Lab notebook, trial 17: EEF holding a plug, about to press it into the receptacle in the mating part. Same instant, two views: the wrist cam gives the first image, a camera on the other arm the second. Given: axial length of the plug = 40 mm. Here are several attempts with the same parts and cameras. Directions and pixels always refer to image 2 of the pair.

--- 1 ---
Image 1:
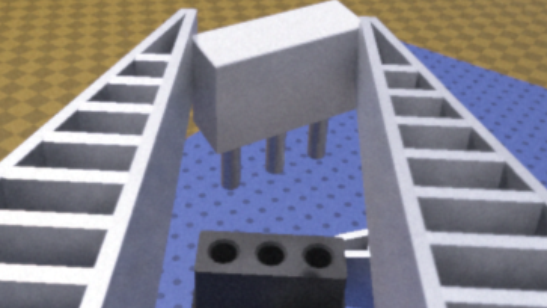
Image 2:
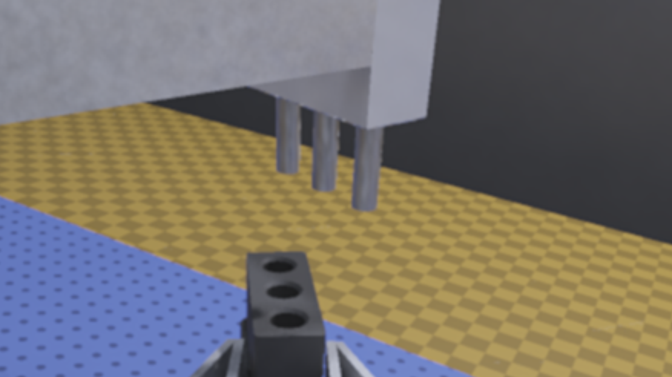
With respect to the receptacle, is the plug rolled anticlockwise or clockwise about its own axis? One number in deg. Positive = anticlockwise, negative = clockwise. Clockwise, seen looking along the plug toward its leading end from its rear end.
30.5
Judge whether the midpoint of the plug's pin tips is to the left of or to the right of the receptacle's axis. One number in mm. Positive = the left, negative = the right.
-7
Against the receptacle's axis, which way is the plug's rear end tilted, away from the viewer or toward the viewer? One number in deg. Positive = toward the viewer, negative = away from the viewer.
0.1
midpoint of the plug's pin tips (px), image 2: (323, 187)
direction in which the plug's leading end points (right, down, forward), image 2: [-0.01, 0.83, 0.55]

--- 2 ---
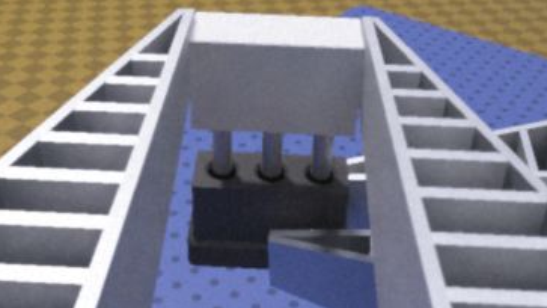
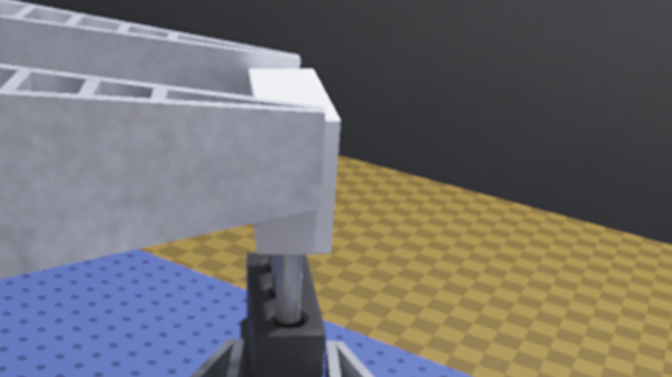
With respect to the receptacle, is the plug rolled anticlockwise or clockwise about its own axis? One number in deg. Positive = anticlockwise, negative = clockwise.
0.0
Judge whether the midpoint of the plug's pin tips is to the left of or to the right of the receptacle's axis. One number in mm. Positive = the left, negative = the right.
0
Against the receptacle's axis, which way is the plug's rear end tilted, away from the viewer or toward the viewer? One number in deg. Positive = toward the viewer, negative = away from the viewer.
0.0
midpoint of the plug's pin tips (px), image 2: (282, 288)
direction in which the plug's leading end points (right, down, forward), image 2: [-0.03, 0.83, 0.55]

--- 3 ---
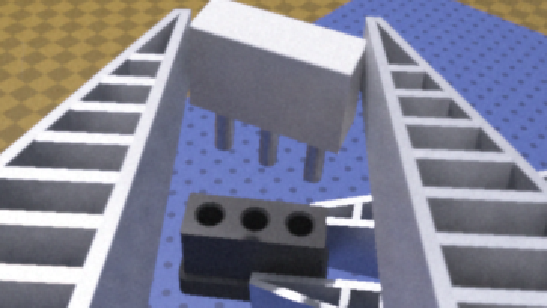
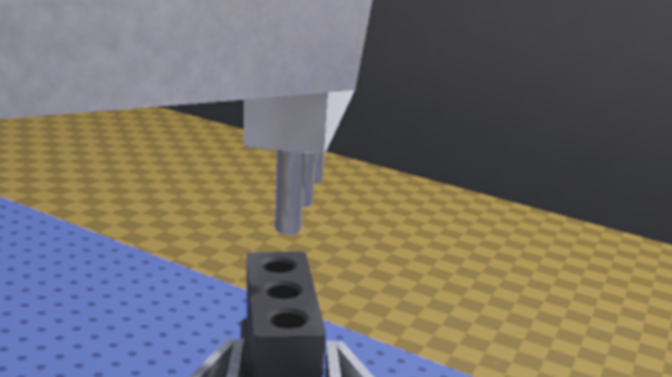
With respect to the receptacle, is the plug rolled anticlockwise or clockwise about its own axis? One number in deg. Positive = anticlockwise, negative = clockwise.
-16.3
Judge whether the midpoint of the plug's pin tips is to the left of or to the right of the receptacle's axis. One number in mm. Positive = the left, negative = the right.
-3
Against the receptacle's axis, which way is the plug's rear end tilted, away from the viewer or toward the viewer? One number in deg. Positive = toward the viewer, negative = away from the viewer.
2.4
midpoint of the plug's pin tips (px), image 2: (300, 202)
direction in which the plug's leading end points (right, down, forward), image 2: [-0.03, 0.81, 0.59]
